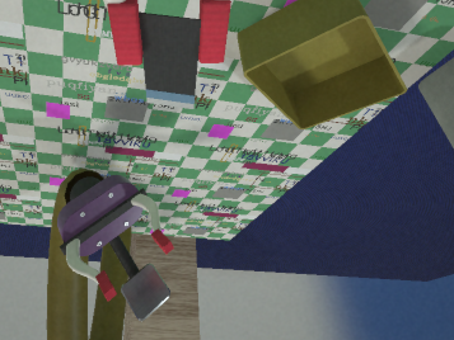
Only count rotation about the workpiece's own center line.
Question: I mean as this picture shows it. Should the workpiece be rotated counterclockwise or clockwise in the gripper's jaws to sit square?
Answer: Counterclockwise
